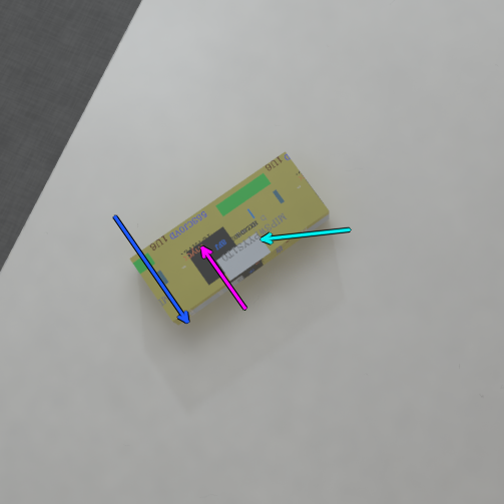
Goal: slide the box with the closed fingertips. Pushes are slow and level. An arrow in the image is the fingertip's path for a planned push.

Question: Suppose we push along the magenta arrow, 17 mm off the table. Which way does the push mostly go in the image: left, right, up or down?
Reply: up

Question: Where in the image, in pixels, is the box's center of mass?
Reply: (231, 238)

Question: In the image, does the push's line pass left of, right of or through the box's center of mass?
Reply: Left of it

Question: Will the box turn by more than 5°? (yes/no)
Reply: yes
